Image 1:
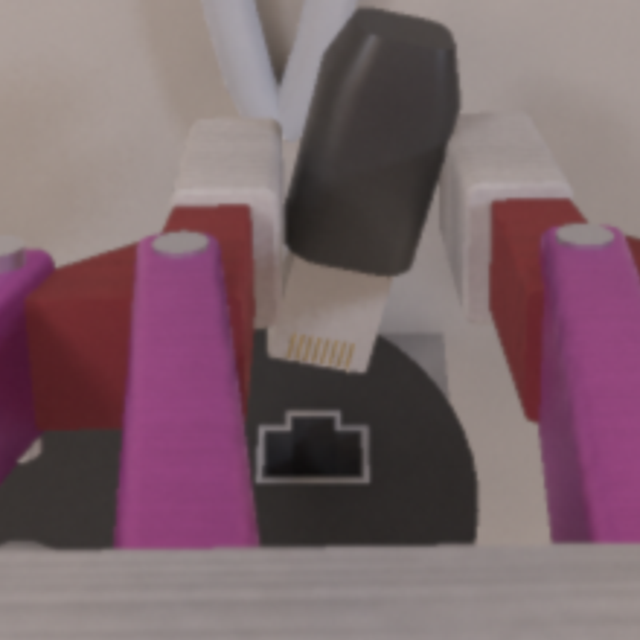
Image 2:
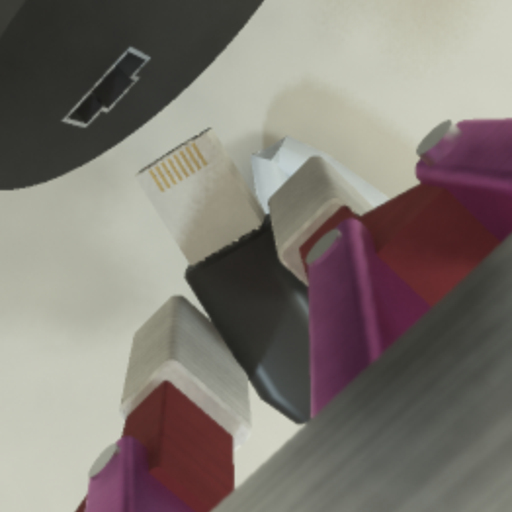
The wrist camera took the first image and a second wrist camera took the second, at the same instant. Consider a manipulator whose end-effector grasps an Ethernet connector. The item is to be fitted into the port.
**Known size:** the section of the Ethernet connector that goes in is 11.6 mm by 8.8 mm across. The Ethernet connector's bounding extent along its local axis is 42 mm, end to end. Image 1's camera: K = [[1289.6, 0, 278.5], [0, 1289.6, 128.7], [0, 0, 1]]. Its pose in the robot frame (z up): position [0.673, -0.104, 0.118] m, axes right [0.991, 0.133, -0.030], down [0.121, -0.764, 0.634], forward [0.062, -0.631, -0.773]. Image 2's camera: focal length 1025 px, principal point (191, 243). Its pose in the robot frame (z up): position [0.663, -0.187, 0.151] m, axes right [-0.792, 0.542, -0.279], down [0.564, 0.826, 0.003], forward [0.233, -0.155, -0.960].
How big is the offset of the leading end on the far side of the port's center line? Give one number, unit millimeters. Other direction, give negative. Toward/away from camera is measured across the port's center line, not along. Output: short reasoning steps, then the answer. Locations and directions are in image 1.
Image 1: leading end at (315, 349), port at (313, 454)
Image 2: leading end at (173, 150), port at (106, 88)
Let g be the gap along the axis, d the offset away from image 1's camera, and s the offset to the right in image 1
s ≈ 0.6 mm
In image 1 it looks 12.1 mm out along the axis: 0.6 g + 0.8 d = 12.1
In image 2 it looks 12.4 mm out along the axis: 0.94 g + 0.34 d + 0.07 s = 12.4
Solving: g = 10.5 mm, d = 7.2 mm
Final answer: 7.2
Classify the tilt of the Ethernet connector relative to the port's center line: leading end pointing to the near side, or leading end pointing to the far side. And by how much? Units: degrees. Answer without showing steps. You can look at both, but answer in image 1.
near side, 15°
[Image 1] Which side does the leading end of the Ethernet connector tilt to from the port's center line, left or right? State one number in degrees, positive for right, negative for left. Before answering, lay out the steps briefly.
Leading end at (315, 349)
30 mm back along its center line: (377, 127)
If it were straight, that would be at (310, 159)
The difference has a component of 70.1 px right
At about 9.31 px/mm, that's 70.1 / 9.31 = 7.5 mm
Its back end leans asin(7.5 / 30) = 14° that way, so its leading end points left
Final answer: -14
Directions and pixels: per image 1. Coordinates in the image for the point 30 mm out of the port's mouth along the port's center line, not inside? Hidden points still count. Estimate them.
(307, 279)
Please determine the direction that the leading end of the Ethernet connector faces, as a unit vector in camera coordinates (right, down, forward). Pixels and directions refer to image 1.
[-0.22, 0.89, 0.41]
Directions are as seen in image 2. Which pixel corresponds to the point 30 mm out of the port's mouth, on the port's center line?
(259, 250)
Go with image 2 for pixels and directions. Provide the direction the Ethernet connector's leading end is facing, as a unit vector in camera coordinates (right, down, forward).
[-0.53, -0.84, -0.11]
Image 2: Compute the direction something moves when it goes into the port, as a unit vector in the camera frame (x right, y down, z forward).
[-0.67, -0.72, 0.19]
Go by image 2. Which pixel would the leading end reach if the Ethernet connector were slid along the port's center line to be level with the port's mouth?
(123, 97)
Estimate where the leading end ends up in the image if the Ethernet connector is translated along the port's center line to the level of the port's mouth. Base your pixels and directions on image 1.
(316, 406)
